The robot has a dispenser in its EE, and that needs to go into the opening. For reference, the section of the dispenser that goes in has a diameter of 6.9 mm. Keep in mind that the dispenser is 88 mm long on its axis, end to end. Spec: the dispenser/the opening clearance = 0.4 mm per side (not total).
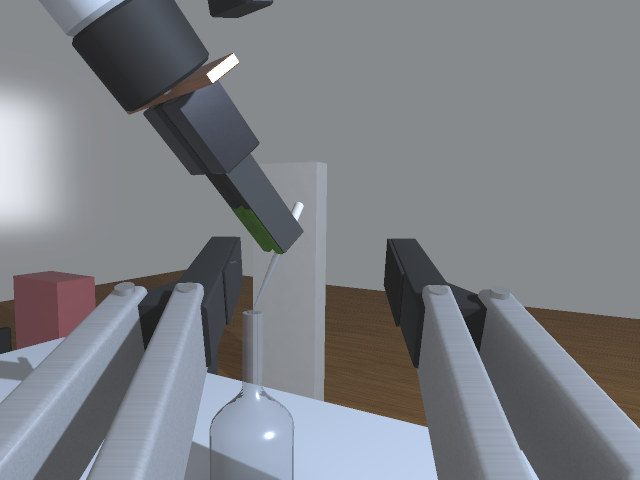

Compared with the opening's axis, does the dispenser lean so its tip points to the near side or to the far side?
near side
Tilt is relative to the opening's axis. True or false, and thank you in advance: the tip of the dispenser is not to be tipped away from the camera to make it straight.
False
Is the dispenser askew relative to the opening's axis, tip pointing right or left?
left
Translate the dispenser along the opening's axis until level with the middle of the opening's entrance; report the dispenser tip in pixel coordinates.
(253, 312)
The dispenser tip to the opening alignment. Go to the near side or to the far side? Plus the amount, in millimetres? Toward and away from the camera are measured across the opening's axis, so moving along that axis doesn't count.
Unclear from this view: probably between 4.0 mm to the near side and 9.0 mm to the far side. A closer look or another angle would help.
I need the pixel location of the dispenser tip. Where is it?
(253, 310)
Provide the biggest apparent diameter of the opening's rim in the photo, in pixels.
11 px
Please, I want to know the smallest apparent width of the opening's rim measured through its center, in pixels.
3 px
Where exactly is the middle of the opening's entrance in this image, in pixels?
(252, 312)
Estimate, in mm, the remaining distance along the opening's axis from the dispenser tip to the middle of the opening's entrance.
1.6 mm
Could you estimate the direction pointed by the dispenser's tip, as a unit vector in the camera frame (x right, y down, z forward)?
[-0.36, 0.89, -0.28]
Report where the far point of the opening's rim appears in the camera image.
(252, 311)
